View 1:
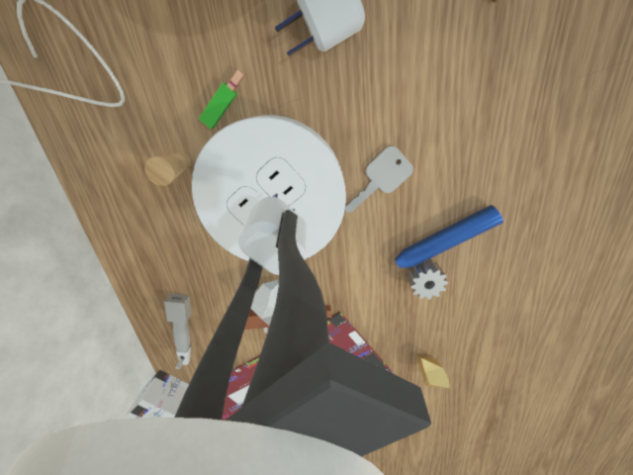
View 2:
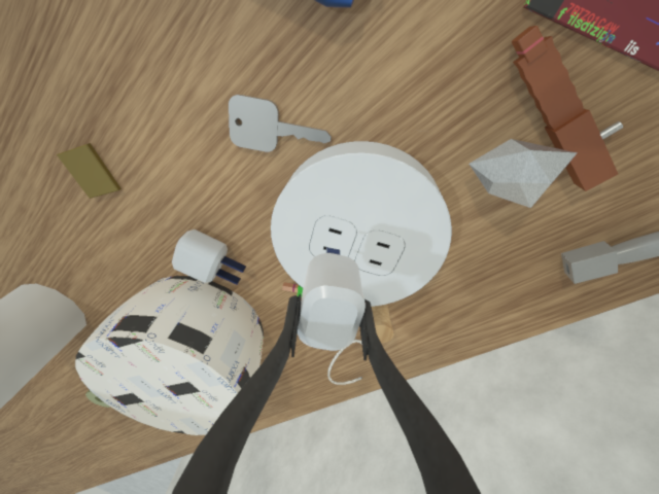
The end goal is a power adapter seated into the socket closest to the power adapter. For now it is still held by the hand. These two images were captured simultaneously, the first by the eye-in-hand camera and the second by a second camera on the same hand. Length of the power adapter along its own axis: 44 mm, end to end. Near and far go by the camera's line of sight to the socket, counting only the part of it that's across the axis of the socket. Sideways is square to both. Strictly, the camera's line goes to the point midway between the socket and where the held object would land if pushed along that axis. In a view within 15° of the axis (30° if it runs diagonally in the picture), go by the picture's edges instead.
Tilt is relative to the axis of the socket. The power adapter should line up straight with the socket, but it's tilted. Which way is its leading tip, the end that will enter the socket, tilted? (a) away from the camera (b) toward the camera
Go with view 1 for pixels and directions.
b
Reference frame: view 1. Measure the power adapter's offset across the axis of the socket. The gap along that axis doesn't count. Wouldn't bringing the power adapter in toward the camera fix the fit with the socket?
Yes
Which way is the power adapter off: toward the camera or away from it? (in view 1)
Away from the camera, 3.0 mm.
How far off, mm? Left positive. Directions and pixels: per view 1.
-5.2 mm
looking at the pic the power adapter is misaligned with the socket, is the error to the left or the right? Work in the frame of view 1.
to the right
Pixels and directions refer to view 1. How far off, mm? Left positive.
-5.2 mm
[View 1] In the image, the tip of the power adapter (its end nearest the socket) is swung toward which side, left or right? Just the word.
left
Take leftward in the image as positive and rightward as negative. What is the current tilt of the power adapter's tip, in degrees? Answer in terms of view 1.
4°
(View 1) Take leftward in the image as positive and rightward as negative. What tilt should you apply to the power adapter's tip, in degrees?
-4°
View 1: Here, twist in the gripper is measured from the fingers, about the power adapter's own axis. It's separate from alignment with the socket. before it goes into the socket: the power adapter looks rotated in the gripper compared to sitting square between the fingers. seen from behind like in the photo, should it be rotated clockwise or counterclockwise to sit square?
counterclockwise
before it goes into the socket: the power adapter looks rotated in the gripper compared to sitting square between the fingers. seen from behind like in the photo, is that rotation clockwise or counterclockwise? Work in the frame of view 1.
clockwise
